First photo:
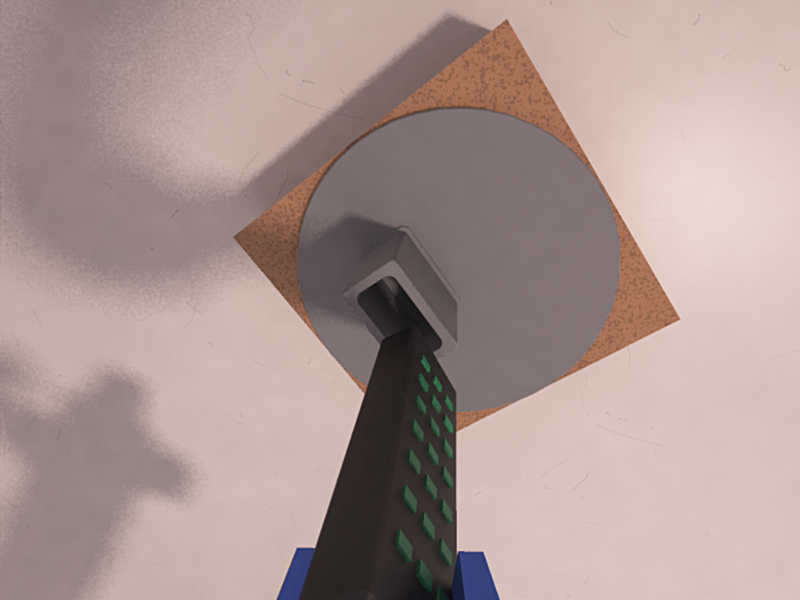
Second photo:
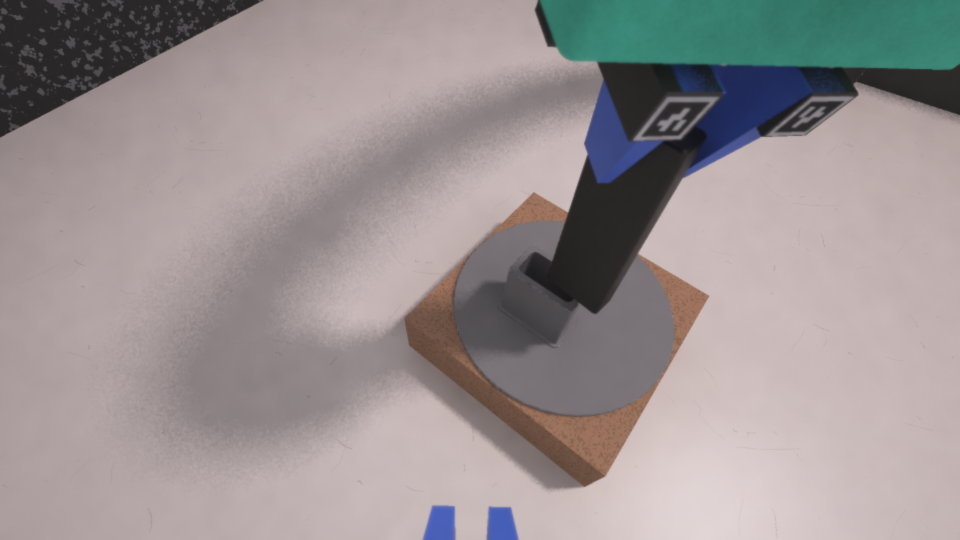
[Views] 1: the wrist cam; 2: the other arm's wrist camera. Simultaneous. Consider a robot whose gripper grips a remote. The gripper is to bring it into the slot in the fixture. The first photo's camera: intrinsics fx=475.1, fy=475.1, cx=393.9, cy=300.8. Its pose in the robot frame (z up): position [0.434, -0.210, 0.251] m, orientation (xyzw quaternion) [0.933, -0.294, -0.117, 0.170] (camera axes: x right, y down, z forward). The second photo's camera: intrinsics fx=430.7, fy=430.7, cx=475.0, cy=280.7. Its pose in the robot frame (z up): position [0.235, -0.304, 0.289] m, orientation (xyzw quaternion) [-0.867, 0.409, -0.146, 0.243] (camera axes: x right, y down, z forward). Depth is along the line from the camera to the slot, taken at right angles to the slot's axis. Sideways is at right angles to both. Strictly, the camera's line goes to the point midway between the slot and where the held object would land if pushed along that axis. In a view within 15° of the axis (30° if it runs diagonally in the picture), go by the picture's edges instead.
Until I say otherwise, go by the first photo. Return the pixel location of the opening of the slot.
(399, 321)
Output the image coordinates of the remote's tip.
(419, 367)
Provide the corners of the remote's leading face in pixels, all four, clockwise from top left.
(382, 341), (415, 325), (455, 393), (423, 406)
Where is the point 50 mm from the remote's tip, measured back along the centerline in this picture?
(406, 456)
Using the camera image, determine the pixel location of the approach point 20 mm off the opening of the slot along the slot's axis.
(393, 346)
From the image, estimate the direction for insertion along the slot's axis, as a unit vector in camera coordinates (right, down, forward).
[0.12, -0.39, 0.92]
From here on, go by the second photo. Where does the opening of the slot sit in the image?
(551, 276)
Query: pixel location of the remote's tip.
(578, 287)
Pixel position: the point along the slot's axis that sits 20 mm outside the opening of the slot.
(558, 255)
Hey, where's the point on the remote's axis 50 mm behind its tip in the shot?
(606, 226)
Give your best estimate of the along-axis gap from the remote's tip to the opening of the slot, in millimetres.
8.0 mm
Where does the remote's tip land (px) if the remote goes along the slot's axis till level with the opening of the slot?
(574, 295)
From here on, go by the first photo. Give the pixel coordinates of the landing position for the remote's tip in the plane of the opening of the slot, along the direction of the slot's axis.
(420, 357)
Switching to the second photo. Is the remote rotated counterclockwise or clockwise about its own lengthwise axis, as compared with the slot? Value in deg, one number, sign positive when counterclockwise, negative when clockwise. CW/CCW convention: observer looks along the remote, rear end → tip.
-7
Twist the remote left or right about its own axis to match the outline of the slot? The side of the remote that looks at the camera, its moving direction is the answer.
Right
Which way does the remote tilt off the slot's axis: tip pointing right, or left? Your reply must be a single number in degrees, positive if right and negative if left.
1
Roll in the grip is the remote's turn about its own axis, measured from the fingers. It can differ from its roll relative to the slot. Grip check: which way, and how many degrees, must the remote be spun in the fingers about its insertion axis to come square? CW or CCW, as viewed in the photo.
CW 31°
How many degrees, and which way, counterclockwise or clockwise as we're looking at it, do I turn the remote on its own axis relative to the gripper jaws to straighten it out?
31 degrees clockwise
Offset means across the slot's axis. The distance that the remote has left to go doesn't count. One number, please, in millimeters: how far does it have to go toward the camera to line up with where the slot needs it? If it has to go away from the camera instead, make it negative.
-6.1 mm
